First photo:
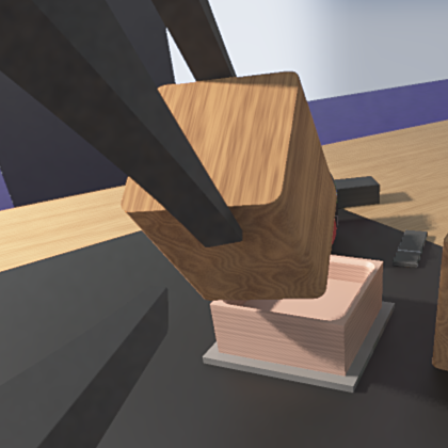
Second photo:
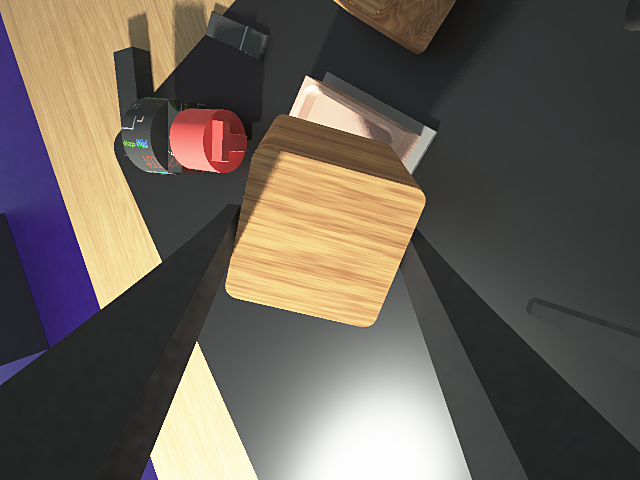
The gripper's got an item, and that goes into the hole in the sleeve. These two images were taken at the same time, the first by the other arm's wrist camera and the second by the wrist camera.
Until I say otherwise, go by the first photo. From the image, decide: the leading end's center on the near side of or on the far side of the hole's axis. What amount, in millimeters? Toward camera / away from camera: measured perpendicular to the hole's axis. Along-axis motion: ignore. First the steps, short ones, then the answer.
The first photo: leading end at (270, 243), hole at (301, 281)
The second photo: leading end at (320, 186), hole at (325, 158)
Let g be the gap along the axis, d the offset away from the first photo's camera, and s the offset to the right in the first photo
s ≈ -13.8 mm
In the first photo it looks 18.7 mm out along the axis: 0.89 g + 0.46 d + 0.01 s = 18.7
In the second photo it looks 1.8 mm out along the axis: 0.49 g + 0.87 d - 0.01 s = 1.8
Solving: g = 28.5 mm, d = -14.1 mm
=> Near side, 14.1 mm
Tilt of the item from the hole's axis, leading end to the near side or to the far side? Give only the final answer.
Far side
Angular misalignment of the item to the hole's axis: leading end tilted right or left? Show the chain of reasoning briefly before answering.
Leading end at (270, 243)
50 mm back along its center line: (229, 170)
If it were straight, that would be at (258, 130)
The difference has a component of 30.5 px left
At about 2.53 px/mm, that's 30.5 / 2.53 = 12.1 mm
Its rear end leans asin(12.1 / 50) = 14° that way, so its leading end points right
=> Right
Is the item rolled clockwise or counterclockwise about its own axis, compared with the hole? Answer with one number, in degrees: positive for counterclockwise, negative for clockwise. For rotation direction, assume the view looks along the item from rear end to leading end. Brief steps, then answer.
Across its leading end, its midline runs from (211, 245) to (332, 240)
Matched to the hole, that would run from (213, 236) to (330, 250)
So it's rolled about 10° counterclockwise
=> +10
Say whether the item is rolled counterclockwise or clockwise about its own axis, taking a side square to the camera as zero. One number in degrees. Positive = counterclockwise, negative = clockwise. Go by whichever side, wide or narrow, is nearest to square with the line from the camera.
-32
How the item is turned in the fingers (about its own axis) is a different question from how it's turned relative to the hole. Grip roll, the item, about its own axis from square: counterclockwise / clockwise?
Clockwise
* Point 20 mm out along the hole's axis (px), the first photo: (299, 245)
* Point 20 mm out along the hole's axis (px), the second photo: (307, 157)
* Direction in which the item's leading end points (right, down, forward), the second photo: [0.00, -0.44, 0.90]
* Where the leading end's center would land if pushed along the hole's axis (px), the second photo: (345, 185)
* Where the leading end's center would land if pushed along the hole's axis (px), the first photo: (275, 296)
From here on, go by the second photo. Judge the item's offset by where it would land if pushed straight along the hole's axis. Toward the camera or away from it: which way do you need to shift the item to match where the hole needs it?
Away
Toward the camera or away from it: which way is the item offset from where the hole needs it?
Toward
